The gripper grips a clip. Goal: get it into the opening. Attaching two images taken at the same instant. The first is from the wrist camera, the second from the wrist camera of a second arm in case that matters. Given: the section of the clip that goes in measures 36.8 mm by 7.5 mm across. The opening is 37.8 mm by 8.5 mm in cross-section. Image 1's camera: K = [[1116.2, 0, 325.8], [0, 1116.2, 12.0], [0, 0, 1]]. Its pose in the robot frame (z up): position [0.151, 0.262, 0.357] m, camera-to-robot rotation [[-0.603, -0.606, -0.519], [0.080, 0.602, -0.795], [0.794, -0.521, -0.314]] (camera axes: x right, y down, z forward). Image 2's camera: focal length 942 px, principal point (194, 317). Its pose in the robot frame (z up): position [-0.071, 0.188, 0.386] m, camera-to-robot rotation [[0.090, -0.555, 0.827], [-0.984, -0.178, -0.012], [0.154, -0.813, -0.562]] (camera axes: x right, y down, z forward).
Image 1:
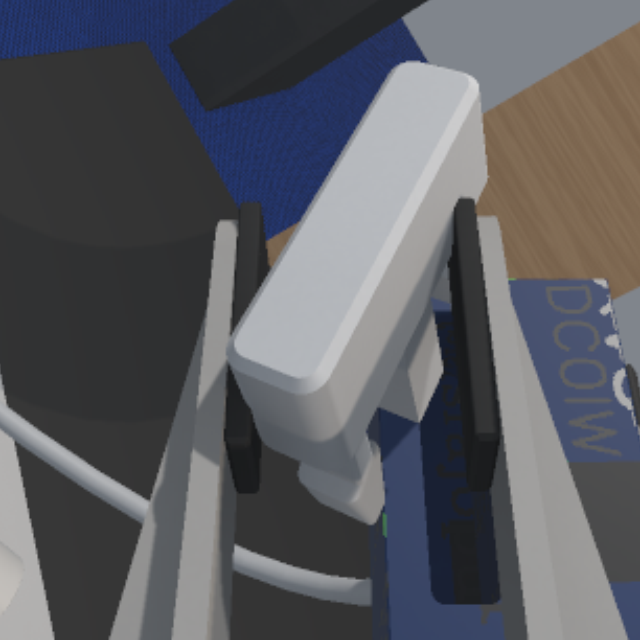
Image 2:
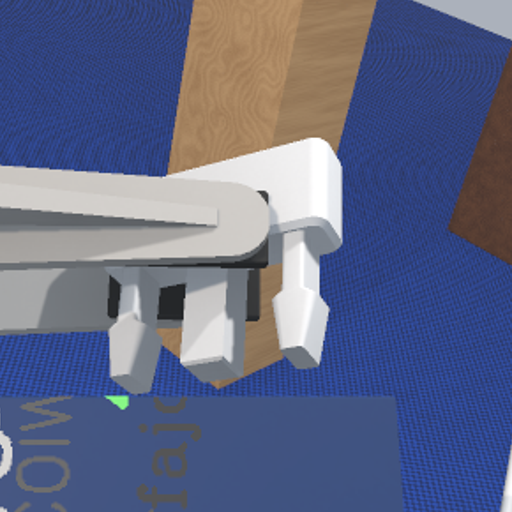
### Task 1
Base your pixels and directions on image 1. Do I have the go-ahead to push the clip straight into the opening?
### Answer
Not yet. Tilt the clip's rear end 10° right, pivoting on its leading end. Turn it 28° counterclockwise, as seen from its rear end. Shift the clip 7.2 mm right and 0.6 mm toward the camera. Then slide it straight in.
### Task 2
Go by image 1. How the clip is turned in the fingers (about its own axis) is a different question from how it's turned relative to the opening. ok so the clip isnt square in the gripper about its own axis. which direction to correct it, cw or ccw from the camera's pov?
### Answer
ccw
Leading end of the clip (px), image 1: (403, 387)
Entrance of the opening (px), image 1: (453, 444)
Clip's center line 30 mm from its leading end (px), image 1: (371, 244)
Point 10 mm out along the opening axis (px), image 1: (460, 411)
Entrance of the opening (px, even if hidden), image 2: (197, 437)
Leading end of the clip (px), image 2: (211, 371)
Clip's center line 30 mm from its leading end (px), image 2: (221, 212)
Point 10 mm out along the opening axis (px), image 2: (197, 370)
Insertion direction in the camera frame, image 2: [0.00, 0.95, -0.32]
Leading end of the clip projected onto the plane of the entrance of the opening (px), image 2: (212, 446)
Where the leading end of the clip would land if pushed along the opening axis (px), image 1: (399, 427)
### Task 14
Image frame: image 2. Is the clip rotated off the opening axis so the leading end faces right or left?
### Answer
Left
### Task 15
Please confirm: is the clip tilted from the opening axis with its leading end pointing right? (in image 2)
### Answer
No
